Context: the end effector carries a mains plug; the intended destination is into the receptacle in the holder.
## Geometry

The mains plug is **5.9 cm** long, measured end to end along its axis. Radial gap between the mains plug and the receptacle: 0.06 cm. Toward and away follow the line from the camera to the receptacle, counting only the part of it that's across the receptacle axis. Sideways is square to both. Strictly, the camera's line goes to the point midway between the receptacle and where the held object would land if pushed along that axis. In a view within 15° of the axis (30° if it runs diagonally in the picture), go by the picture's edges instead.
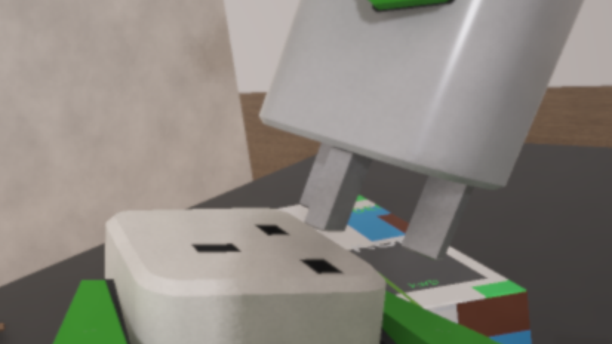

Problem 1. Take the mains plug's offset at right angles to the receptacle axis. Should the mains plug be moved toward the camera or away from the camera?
away from the camera
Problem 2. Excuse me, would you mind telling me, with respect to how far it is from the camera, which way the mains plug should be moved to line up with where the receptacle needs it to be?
Farther from the camera
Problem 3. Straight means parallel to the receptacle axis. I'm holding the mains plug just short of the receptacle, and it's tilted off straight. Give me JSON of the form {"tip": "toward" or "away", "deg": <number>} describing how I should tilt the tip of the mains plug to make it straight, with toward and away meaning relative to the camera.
{"tip": "away", "deg": 7}
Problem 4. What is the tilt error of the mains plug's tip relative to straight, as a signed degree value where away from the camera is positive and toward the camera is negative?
-7°
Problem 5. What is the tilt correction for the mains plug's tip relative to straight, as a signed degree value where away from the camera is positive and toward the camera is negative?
+7°
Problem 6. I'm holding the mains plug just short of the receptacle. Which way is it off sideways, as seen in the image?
Right.
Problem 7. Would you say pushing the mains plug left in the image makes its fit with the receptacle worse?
No
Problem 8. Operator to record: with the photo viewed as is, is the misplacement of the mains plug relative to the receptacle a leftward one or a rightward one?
Rightward
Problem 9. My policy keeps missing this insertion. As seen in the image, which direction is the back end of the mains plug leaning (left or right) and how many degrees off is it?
Right, 14 degrees
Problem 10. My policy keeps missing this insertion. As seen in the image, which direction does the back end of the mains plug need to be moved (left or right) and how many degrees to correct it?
Left, 14 degrees
